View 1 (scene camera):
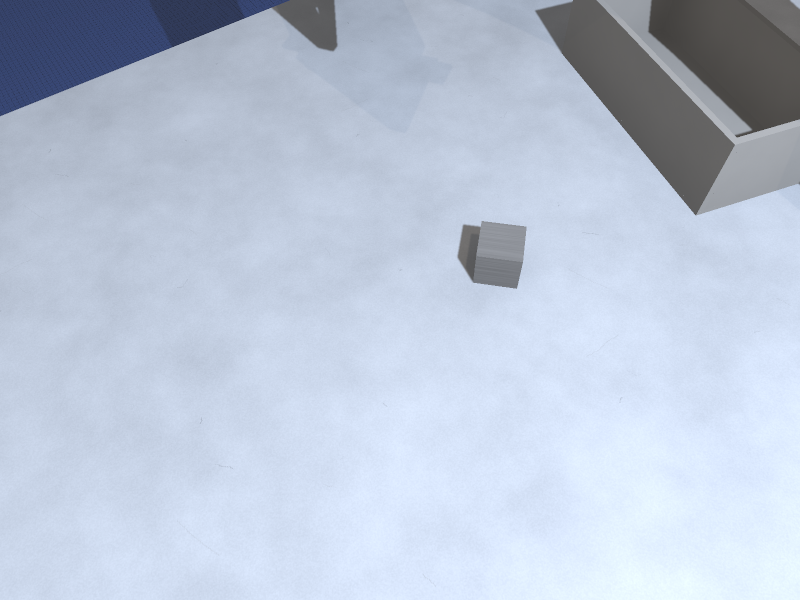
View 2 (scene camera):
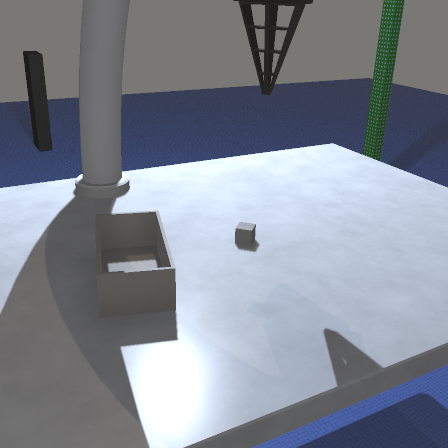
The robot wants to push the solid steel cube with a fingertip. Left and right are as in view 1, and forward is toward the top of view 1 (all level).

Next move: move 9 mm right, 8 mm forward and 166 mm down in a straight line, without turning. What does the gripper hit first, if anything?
Nothing
